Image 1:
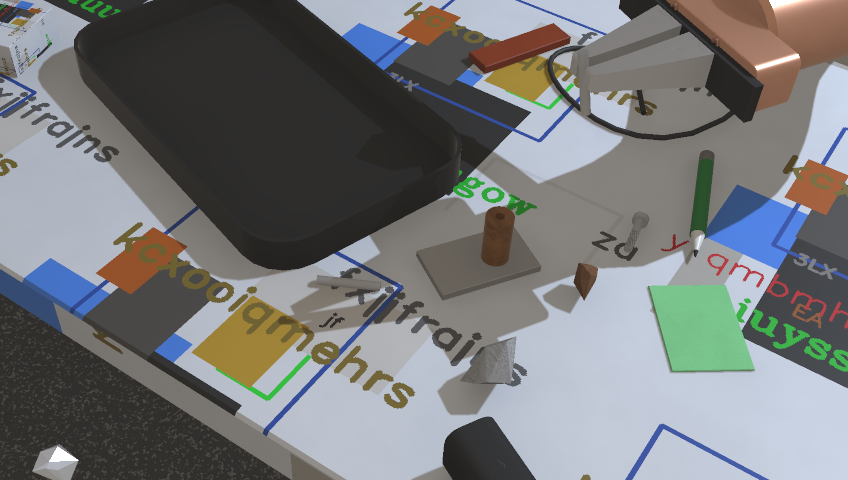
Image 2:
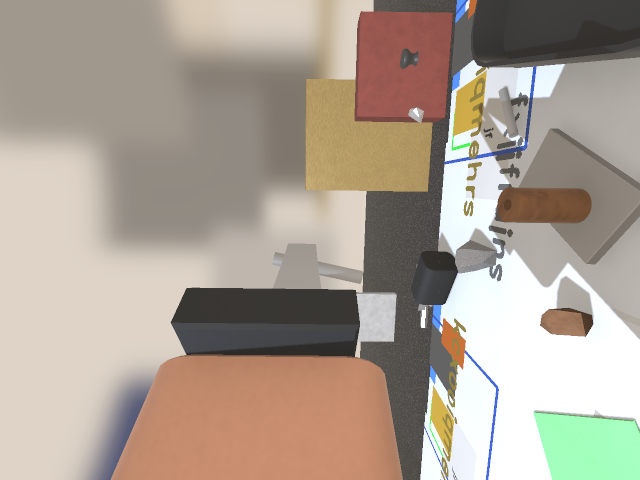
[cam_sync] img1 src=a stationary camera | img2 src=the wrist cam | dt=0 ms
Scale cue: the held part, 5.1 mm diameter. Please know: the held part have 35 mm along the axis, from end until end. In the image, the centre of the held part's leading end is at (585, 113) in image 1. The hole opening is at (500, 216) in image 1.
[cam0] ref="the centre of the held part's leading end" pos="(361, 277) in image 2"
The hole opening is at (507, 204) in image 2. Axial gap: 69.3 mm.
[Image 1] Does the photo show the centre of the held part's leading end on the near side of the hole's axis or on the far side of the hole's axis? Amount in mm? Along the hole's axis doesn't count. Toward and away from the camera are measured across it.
11 mm to the far side
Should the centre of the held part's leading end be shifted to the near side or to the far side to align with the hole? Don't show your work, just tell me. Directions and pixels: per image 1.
near side
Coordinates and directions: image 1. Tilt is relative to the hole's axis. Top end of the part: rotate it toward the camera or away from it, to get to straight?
Toward
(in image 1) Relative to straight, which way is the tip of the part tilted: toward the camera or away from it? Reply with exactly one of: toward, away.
toward
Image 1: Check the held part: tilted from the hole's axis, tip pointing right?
yes
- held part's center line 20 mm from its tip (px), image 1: (584, 78)
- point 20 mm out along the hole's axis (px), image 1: (503, 189)
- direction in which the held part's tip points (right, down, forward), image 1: [0.13, 0.77, 0.63]
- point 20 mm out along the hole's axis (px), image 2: (464, 204)
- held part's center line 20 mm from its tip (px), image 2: (311, 266)
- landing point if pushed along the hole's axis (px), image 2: (537, 279)
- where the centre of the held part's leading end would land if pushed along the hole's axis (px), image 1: (566, 213)
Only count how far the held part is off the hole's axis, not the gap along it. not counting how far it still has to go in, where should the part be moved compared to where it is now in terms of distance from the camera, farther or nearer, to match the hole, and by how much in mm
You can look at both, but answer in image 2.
farther, 19 mm
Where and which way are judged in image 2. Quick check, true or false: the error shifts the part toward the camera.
True
